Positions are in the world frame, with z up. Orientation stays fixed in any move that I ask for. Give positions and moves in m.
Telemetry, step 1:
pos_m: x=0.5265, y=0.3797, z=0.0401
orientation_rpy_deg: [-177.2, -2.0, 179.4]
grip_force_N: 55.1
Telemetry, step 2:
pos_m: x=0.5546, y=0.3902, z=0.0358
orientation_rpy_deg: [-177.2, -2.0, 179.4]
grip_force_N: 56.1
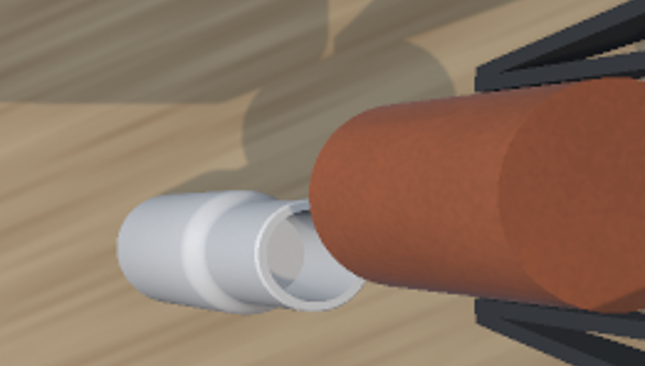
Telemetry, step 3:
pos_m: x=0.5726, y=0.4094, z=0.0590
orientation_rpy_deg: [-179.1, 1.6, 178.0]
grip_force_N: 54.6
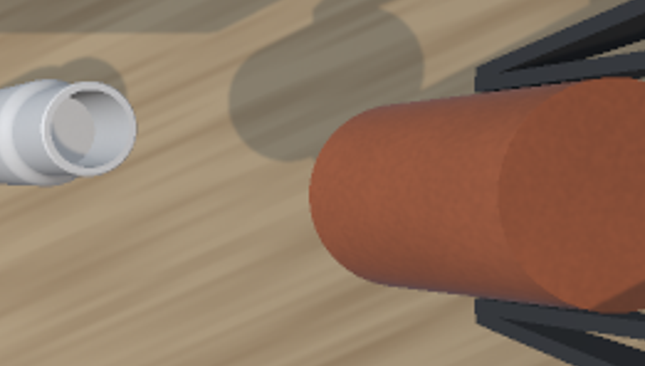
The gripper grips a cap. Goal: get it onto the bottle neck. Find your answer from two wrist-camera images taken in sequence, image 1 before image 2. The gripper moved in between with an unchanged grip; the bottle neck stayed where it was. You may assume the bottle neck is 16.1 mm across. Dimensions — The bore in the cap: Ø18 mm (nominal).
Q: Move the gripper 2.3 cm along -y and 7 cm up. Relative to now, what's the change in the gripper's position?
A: x=0.0000, y=-0.0230, z=0.0700
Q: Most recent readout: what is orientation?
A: [-179.1, 1.6, 178.0]
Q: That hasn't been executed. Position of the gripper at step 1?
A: x=0.5265, y=0.3797, z=0.0401
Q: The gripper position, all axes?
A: x=0.5726, y=0.4094, z=0.0590
